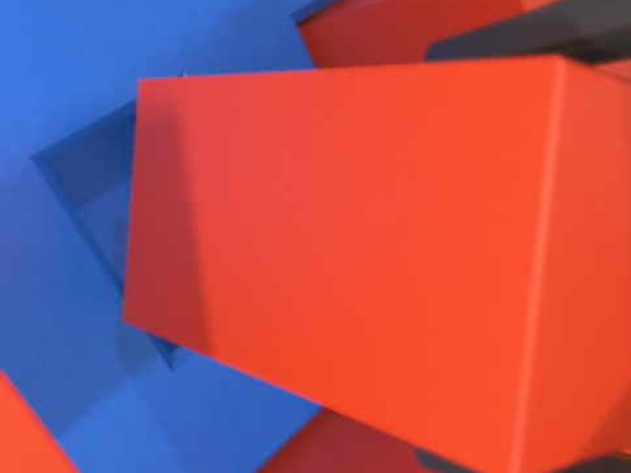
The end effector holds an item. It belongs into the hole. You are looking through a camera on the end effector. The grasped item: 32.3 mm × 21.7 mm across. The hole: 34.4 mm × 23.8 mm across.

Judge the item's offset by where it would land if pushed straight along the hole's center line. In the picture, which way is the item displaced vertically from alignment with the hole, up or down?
Up
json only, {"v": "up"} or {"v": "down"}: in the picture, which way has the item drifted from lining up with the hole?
{"v": "up"}
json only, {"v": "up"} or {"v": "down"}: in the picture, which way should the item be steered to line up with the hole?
{"v": "down"}
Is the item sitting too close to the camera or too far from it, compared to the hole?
Too close
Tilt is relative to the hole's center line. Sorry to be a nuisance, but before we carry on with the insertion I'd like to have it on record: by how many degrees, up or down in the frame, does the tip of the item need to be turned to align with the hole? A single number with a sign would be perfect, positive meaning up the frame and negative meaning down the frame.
-7°
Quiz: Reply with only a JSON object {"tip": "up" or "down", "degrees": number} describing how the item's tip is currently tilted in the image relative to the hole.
{"tip": "up", "degrees": 7}
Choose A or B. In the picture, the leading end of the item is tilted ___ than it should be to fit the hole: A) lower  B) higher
B
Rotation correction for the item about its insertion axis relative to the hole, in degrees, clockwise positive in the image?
-34
